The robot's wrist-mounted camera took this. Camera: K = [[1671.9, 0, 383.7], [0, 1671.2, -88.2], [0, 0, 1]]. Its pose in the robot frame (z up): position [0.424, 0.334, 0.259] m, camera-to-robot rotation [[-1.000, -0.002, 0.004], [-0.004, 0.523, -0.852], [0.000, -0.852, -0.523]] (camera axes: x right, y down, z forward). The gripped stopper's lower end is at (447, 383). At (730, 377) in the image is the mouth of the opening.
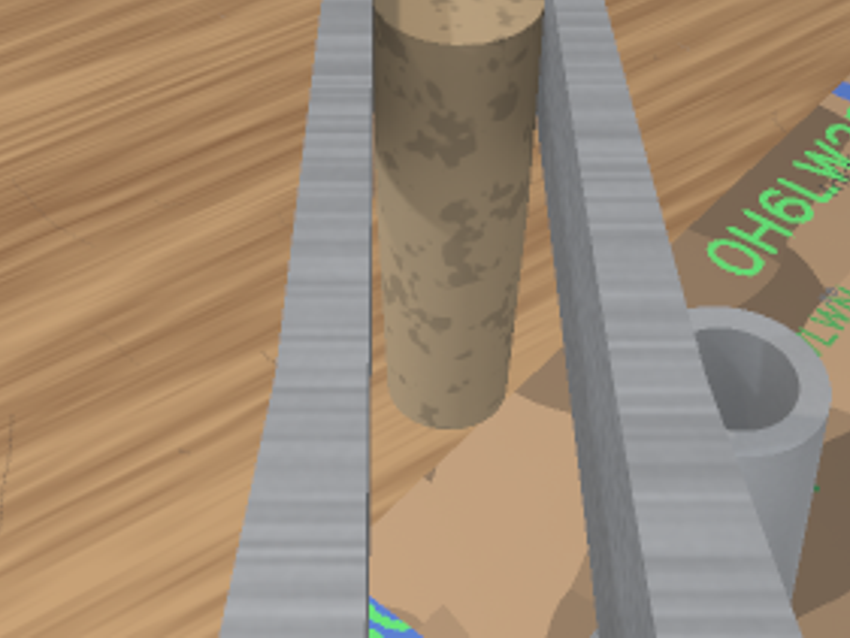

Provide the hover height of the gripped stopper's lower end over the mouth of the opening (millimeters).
9.5

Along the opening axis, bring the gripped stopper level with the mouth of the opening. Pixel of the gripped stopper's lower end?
(445, 453)

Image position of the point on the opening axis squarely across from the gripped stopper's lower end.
(740, 309)

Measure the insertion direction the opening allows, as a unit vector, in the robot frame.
[0.00, 0.00, -1.00]

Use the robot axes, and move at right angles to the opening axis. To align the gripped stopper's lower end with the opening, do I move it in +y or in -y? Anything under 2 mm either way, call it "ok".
-y

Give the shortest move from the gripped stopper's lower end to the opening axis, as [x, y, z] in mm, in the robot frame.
[-29.0, -9.6, 0.0]

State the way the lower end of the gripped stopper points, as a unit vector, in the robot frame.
[0.00, 0.00, -1.00]

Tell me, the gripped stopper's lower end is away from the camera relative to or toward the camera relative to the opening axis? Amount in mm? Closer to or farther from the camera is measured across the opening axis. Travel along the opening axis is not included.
14.4 mm toward

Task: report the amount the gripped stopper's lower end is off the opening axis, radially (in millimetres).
30.5
